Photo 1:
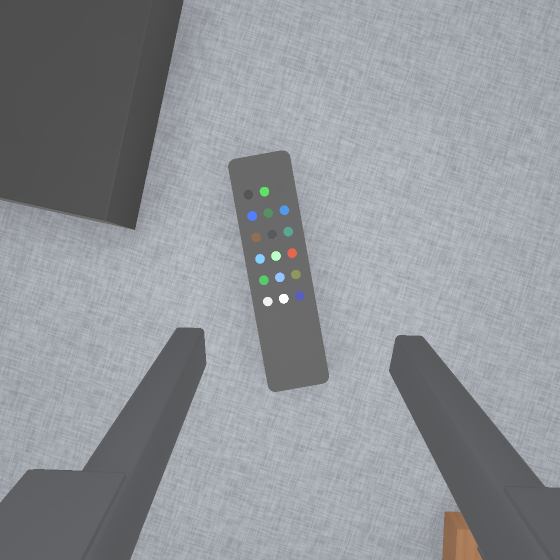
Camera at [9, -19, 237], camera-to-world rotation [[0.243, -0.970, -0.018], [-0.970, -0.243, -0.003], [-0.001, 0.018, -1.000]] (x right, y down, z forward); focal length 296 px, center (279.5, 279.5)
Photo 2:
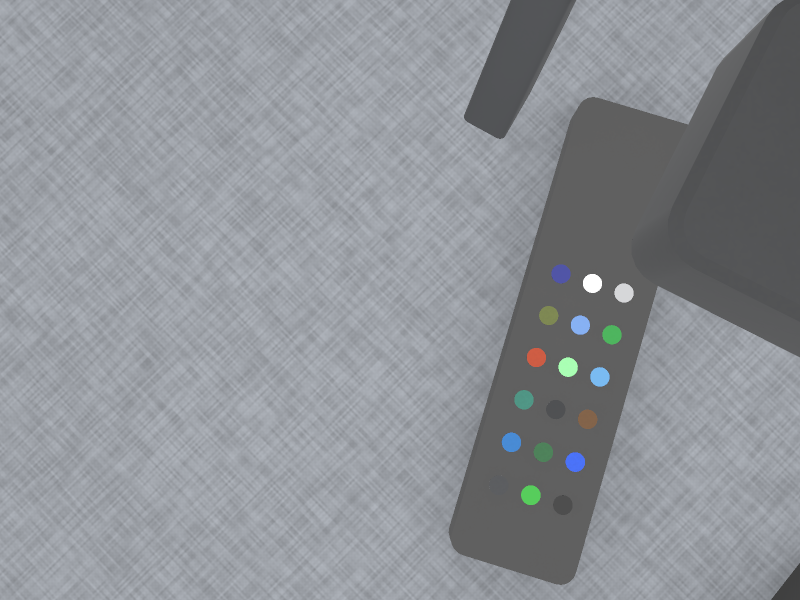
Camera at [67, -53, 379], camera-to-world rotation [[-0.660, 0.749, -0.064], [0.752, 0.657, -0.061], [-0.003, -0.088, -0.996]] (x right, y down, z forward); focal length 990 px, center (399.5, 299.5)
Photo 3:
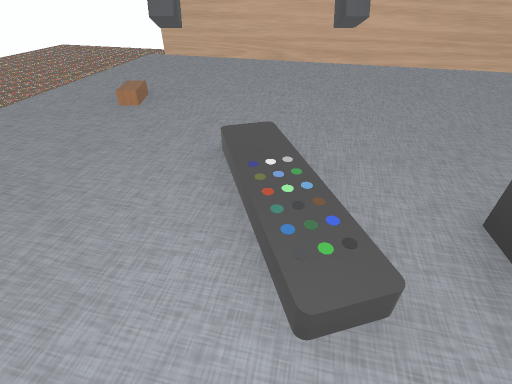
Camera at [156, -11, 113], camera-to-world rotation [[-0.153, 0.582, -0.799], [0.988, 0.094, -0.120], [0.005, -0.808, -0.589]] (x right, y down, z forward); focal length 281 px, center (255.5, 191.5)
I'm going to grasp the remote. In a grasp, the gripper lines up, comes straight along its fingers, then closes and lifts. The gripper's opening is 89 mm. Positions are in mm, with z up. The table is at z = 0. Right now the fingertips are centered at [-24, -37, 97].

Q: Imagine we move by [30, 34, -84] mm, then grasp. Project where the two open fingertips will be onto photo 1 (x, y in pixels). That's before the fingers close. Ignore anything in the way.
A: [199, 271] and [317, 275]

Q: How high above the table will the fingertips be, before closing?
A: 13 mm

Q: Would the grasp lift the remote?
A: Yes.

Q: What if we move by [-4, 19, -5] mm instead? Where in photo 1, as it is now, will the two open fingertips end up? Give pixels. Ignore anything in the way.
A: [169, 344] and [349, 350]

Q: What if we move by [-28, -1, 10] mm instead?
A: [187, 414] and [387, 422]

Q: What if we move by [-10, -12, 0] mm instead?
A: [225, 374] and [411, 380]
